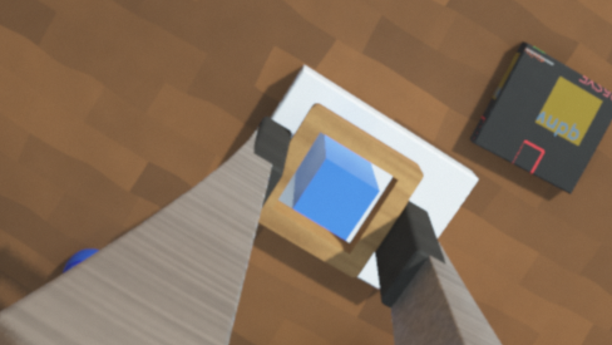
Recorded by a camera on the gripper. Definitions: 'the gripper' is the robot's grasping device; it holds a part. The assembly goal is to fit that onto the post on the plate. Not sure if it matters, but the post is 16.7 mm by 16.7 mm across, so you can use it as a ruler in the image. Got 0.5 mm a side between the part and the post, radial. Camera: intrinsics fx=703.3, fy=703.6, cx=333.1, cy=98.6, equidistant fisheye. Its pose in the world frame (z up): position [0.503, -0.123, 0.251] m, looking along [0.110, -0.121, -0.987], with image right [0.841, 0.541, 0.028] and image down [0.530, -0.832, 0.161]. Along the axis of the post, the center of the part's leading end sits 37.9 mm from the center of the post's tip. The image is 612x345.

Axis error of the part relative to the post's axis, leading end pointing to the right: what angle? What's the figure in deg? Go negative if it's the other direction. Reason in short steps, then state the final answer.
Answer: Leading end at (335, 185)
10 mm back along its center line: (335, 197)
If it were straight, that would be at (337, 200)
The difference has a component of 1.8 px to the left
At about 5.23 px/mm, that's 1.8 / 5.23 = 0.3 mm
Its tail end leans asin(0.3 / 10) = 2° that way, so its leading end points to the right
=> 2
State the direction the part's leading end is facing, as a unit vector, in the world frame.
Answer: [0.07, -0.03, -1.00]
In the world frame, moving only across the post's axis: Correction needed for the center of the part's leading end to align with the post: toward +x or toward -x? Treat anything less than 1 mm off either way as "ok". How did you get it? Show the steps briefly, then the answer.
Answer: Move to the right ≈ -0.3 mm, along [0.78, 0.62, 0.00]
Move further from the camera ≈ 15.3 mm, along [0.62, -0.78, 0.00]
x: -0.3 × 0.78 + 15.3 × 0.62 = 9.3 mm
=> +x
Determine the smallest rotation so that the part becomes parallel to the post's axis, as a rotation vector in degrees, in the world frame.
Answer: [2, 4, 0]
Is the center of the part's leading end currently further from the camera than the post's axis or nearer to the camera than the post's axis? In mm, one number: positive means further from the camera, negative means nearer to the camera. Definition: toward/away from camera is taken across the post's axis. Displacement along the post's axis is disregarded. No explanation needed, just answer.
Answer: -15.3
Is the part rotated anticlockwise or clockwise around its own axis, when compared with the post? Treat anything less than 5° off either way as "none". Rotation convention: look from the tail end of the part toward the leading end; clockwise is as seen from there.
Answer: none
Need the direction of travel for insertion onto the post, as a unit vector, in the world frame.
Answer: [0.00, 0.00, -1.00]
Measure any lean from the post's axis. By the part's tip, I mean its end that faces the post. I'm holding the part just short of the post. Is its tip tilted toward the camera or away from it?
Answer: Away from the camera.
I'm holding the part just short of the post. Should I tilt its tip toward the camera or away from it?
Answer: Toward the camera.
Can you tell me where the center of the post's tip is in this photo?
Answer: (336, 200)
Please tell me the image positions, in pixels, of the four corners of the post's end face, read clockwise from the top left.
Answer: (326, 158), (380, 191), (345, 241), (292, 210)
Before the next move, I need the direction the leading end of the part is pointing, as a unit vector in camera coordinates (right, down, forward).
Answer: [0.01, -0.10, 1.00]
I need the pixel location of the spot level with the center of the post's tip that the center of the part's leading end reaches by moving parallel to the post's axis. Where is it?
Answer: (331, 144)
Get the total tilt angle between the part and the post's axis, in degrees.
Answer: 4°
